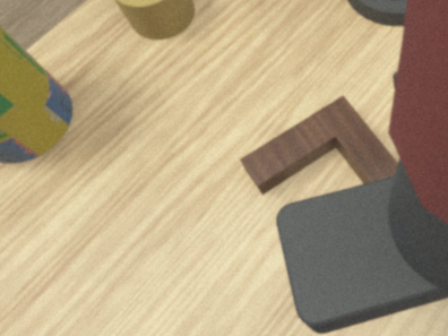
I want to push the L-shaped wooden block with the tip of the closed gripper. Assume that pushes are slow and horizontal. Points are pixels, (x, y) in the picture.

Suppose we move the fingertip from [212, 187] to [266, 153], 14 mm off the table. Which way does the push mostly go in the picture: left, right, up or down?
right

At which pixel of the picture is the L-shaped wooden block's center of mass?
[337, 157]

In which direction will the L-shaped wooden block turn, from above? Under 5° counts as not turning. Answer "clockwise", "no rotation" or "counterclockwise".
clockwise
